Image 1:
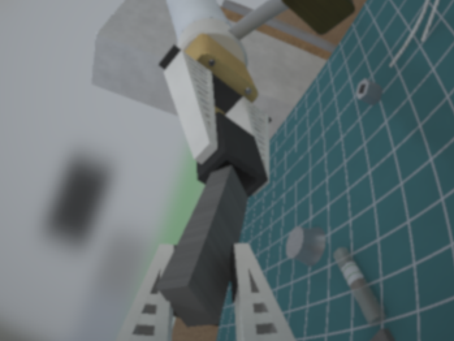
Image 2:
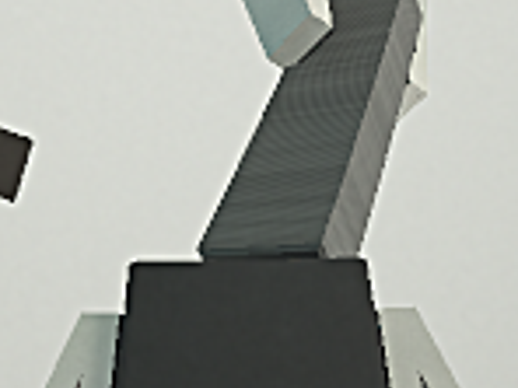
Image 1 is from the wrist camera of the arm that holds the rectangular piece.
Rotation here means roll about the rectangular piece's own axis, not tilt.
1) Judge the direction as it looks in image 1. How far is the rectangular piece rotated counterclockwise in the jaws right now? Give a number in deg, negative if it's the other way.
+27

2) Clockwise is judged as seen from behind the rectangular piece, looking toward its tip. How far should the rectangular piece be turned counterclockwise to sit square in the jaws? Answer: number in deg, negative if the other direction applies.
-27

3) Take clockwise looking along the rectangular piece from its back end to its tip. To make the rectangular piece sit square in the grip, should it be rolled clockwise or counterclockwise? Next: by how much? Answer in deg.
Clockwise, 27°

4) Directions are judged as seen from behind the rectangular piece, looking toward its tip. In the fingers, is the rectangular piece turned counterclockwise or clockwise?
Counterclockwise
